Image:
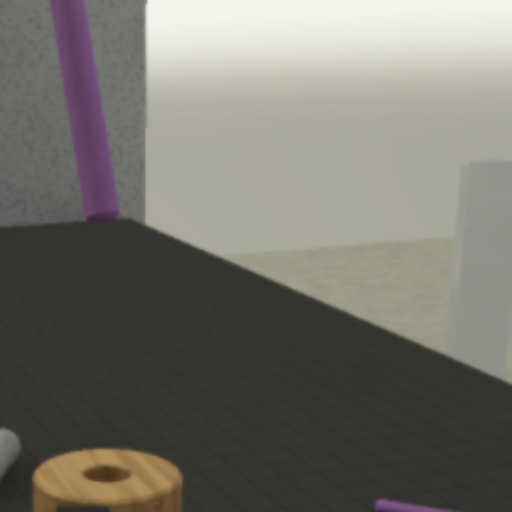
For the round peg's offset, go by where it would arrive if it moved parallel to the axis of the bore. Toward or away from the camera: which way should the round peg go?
Toward the camera

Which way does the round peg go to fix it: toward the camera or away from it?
Toward the camera, 3 mm.

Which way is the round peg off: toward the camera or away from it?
Away from the camera, 3 mm.

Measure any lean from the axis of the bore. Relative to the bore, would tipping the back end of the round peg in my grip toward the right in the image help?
Yes

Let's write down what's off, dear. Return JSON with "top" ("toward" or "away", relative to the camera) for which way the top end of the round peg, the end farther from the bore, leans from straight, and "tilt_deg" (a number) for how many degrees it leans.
{"top": "away", "tilt_deg": 19}

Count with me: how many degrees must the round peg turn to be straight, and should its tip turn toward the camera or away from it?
19 degrees, away from the camera.
